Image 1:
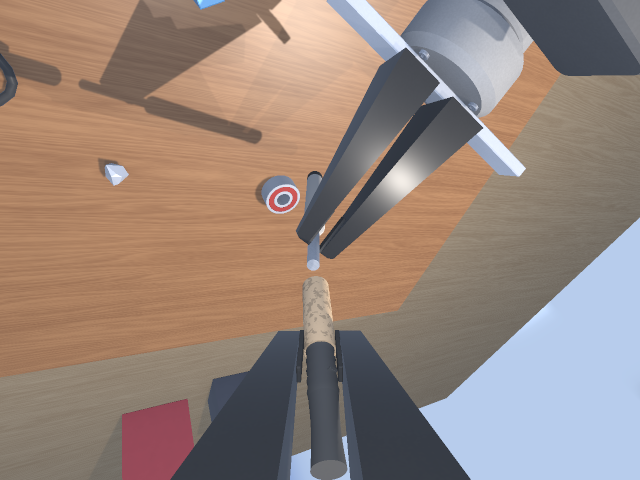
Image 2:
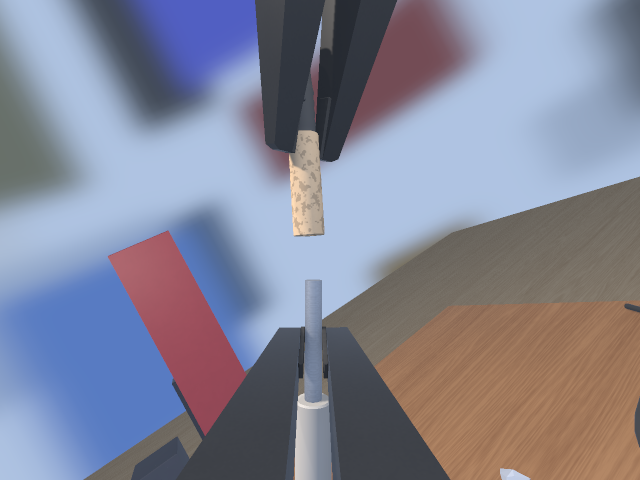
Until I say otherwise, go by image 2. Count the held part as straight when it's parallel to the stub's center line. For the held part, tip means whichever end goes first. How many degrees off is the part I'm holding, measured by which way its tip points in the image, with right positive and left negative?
4°
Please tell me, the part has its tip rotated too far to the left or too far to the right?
Too far to the right.
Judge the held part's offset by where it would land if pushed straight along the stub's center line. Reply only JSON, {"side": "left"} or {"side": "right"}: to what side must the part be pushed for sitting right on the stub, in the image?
{"side": "right"}
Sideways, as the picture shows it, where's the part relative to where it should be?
Too far left
